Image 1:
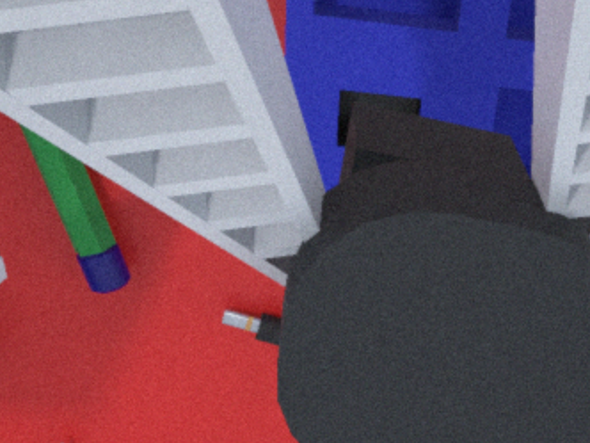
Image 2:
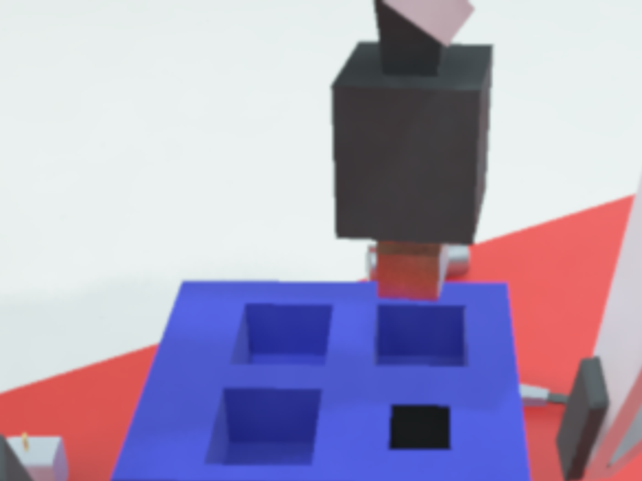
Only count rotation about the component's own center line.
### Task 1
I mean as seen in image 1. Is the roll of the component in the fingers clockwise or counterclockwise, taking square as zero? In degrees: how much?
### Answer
20° clockwise
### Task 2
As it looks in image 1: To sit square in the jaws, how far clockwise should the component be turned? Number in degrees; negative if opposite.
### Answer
-20
